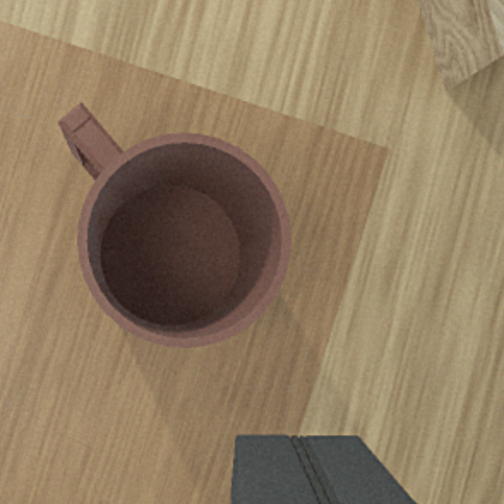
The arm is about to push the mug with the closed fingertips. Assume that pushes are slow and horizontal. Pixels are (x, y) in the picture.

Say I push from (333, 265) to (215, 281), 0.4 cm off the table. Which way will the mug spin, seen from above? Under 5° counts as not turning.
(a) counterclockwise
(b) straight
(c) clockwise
c
